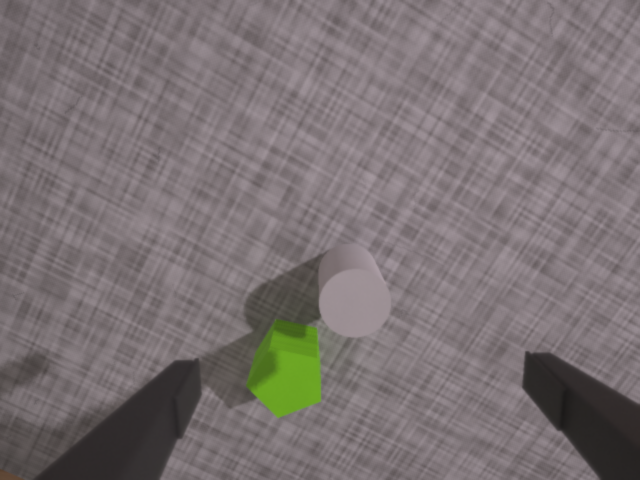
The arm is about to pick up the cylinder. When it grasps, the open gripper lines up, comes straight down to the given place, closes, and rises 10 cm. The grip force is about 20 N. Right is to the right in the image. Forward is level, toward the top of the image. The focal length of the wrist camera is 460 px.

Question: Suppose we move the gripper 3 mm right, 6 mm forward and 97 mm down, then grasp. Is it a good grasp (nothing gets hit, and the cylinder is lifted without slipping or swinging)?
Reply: No

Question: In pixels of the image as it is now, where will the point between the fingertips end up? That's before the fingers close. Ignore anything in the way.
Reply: (349, 252)

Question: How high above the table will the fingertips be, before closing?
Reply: 23 mm
